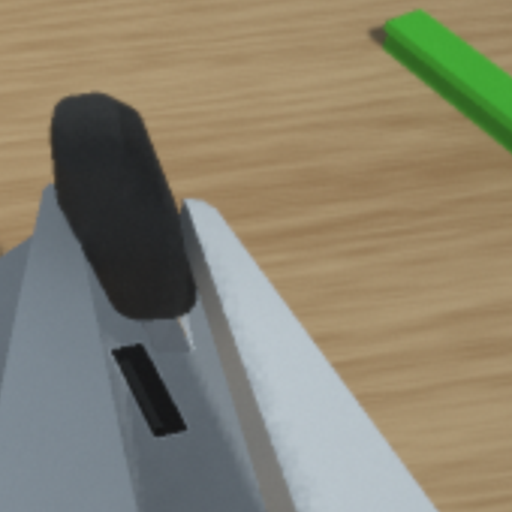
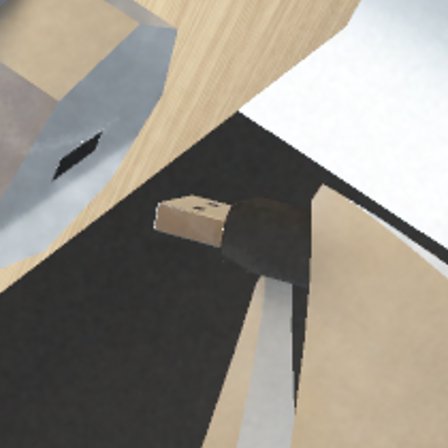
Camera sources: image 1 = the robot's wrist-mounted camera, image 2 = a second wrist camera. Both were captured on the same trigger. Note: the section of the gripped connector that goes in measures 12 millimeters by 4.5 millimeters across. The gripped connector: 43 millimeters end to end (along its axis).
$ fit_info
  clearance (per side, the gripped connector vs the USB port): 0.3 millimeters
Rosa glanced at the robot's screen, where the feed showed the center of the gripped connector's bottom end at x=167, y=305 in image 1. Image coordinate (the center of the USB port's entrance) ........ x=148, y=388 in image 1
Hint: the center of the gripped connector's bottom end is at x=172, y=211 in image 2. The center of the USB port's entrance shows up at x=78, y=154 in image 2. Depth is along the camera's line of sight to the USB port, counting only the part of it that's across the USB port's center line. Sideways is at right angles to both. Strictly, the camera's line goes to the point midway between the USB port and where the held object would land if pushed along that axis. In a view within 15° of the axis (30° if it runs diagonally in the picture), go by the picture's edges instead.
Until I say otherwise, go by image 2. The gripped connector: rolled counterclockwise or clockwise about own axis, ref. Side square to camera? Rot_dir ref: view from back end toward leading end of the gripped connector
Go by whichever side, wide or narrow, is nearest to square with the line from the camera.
counterclockwise
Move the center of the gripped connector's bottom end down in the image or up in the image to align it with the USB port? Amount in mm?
down, 1.0 mm
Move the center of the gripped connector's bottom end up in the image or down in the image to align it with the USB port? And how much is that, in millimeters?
down, 1.0 mm
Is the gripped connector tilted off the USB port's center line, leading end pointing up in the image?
no
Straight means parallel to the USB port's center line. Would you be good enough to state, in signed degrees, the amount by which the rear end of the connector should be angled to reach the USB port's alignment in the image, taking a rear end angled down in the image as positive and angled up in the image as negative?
+17.7°
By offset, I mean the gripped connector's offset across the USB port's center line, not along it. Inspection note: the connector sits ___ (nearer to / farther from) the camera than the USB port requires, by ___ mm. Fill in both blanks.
Farther from, 1.2 mm
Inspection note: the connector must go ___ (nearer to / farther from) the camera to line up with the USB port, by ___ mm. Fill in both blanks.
Nearer to, 1.2 mm
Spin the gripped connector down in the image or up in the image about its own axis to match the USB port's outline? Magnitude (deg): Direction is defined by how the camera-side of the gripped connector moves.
down, 19.8°
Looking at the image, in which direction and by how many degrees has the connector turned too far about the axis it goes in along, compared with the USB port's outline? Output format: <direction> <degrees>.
clockwise 19.8
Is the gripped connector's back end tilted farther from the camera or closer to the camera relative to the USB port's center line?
closer
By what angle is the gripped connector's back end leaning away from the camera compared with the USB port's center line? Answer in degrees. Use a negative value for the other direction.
-15.6
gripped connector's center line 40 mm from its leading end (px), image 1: x=94, y=146
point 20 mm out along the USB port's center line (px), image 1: x=176, y=308
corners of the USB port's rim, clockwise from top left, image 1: x=109, y=349, x=142, y=342, x=189, y=430, x=154, y=438
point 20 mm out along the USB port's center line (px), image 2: x=177, y=222
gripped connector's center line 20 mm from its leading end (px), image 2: x=285, y=241
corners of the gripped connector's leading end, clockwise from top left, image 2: x=157, y=202, x=191, y=194, x=186, y=220, x=152, y=230
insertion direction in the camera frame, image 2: [-0.83, -0.55, 0.13]
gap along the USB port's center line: 18.1 mm
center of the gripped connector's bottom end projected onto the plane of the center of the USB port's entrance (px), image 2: x=83, y=151
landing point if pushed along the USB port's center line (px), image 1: x=142, y=377
